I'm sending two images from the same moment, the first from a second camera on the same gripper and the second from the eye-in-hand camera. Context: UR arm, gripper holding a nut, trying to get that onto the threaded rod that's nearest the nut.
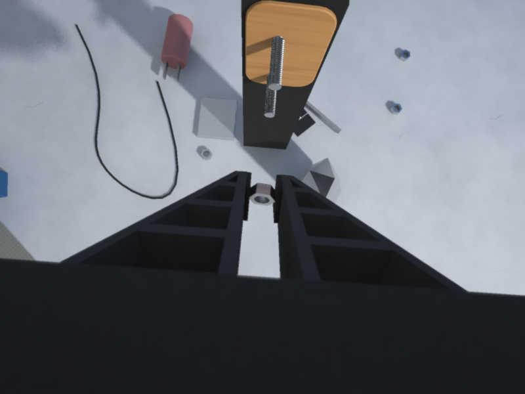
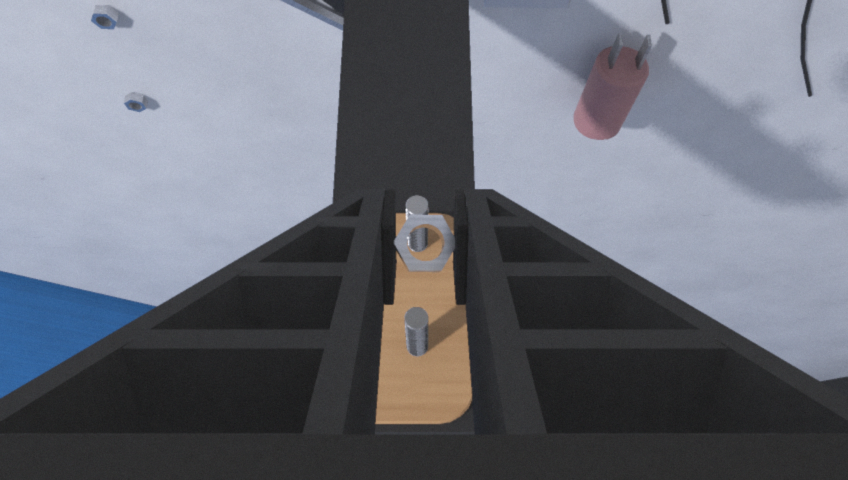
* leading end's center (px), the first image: [263, 189]
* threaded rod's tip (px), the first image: [274, 87]
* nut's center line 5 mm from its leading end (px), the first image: [261, 199]
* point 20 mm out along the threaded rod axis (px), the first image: [271, 129]
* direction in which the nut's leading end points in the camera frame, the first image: [0.11, -0.88, 0.47]
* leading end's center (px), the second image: [423, 245]
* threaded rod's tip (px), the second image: [416, 317]
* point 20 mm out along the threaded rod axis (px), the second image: [415, 287]
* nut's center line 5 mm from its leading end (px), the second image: [425, 242]
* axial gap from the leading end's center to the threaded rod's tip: 47 mm
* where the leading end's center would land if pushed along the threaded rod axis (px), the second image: [424, 327]
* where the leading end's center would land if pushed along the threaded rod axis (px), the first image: [271, 84]
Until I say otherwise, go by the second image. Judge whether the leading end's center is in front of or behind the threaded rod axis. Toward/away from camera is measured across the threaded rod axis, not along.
in front
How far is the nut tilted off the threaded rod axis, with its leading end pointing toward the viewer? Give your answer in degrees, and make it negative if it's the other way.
-19
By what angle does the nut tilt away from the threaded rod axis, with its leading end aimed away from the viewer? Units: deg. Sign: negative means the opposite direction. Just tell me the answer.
19
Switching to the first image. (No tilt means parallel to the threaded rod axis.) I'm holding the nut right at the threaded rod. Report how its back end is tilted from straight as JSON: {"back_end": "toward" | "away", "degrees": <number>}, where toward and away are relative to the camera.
{"back_end": "toward", "degrees": 19}
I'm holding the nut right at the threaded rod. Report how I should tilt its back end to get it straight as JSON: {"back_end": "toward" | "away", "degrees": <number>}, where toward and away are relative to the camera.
{"back_end": "away", "degrees": 19}
